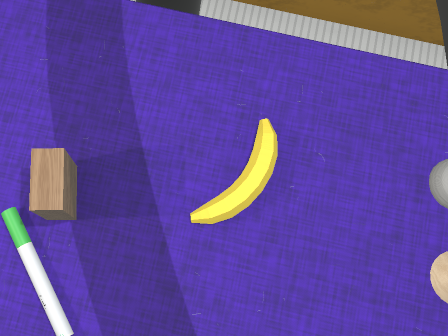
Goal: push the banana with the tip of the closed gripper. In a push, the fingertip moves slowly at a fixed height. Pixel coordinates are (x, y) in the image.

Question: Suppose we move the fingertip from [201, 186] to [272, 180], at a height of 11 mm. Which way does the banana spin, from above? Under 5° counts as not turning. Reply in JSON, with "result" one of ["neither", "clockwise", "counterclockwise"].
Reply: {"result": "counterclockwise"}
